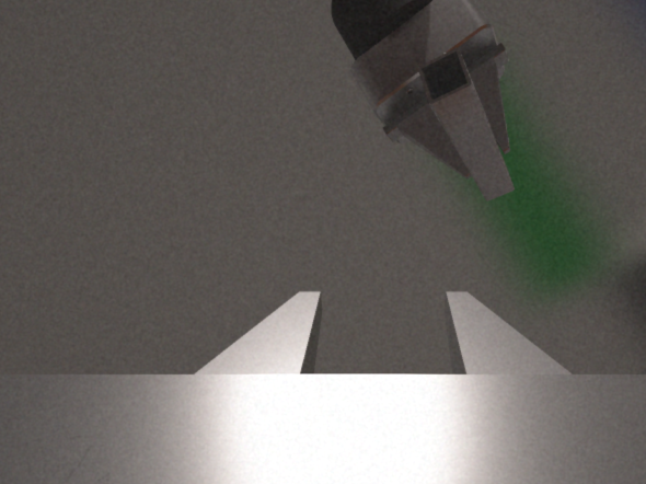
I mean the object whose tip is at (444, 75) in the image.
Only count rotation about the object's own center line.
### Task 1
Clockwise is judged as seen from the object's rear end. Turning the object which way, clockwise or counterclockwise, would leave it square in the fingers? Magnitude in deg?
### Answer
11° clockwise

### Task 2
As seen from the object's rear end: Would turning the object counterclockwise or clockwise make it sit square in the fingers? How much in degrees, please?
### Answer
11° clockwise

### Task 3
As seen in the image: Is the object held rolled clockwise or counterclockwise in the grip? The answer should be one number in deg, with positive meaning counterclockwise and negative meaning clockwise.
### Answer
-11
